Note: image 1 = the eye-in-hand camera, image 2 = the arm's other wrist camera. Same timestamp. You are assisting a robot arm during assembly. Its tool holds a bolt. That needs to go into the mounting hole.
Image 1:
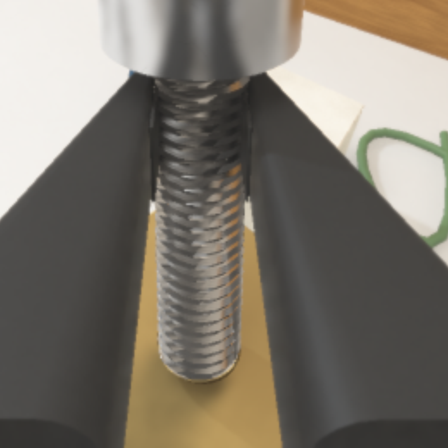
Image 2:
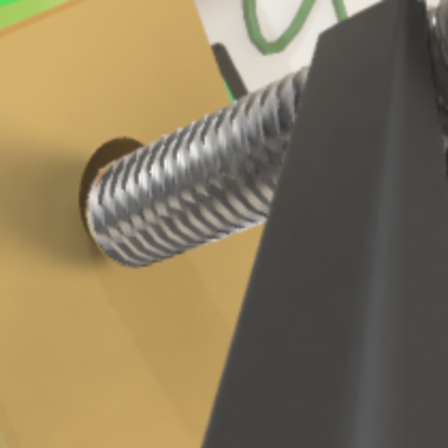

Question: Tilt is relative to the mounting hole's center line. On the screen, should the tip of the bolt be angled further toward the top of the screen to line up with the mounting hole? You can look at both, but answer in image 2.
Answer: Yes
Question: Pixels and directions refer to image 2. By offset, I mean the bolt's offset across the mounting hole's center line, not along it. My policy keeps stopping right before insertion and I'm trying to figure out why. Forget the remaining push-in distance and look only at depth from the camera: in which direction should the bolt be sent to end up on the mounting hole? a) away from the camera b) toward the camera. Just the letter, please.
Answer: a
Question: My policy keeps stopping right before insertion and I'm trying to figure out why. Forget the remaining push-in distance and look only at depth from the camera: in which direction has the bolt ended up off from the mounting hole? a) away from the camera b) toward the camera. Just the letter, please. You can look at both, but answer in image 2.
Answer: b
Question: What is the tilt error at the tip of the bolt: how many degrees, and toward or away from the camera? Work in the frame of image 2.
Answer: 5° away from the camera
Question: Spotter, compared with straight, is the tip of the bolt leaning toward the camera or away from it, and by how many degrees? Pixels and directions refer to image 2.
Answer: Away from the camera, 5°
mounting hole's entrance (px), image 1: (199, 340)
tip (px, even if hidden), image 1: (199, 347)
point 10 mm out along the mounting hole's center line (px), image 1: (206, 317)
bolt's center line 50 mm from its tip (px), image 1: (199, 174)
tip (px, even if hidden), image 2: (129, 213)
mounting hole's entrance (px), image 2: (123, 194)
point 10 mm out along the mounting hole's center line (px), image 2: (163, 190)
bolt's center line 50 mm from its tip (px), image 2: (339, 122)
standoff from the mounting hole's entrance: 0.0036 m
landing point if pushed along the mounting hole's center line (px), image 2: (115, 214)
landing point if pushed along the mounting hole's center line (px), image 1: (196, 356)
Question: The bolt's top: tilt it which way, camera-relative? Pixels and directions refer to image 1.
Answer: Toward the camera.
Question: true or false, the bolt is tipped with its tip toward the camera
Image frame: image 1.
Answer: true
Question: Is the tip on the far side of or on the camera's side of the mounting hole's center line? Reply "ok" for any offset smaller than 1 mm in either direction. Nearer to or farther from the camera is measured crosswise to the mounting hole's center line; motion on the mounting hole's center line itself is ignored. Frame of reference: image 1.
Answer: camera's side
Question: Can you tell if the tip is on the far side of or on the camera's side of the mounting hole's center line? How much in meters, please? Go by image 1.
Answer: camera's side, 0.0040 m
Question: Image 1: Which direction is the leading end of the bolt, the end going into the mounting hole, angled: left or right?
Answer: right
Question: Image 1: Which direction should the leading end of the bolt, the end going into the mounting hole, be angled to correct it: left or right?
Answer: left
